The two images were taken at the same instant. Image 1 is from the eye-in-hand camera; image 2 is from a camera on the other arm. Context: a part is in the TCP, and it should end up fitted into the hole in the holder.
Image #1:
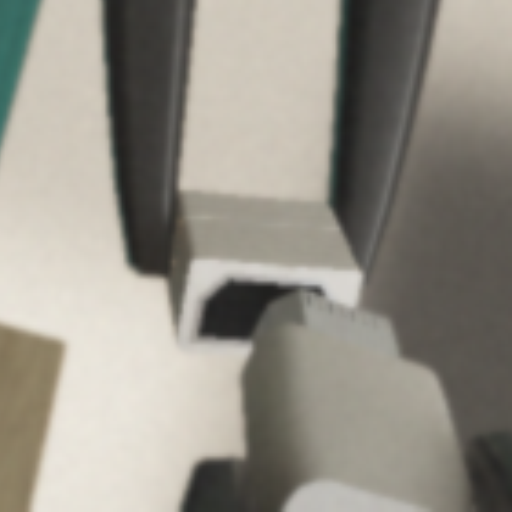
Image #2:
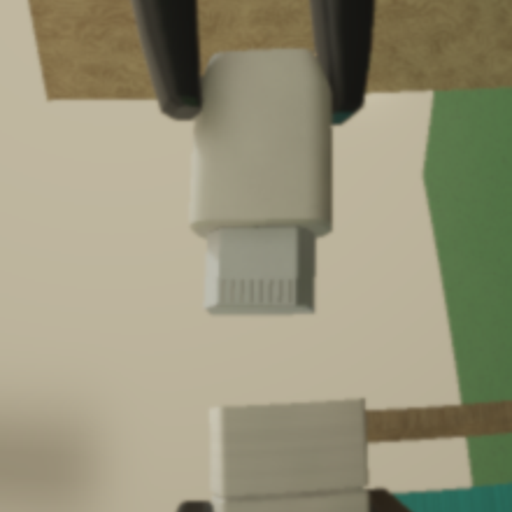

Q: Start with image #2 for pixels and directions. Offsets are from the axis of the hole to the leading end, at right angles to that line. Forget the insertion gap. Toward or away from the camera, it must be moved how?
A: Away from the camera

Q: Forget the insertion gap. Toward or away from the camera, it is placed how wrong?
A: Too much toward the camera

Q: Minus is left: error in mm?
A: -3 mm

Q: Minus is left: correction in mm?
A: 3 mm

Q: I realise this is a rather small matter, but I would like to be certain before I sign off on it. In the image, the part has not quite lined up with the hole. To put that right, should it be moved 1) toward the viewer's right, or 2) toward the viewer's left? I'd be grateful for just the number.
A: 1

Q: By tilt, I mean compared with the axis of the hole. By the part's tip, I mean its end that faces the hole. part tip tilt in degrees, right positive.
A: -4.1

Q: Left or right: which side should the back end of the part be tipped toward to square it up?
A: Left

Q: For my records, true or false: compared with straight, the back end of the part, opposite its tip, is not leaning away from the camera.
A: False

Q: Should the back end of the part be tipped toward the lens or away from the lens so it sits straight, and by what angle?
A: Toward the lens, 2.3°
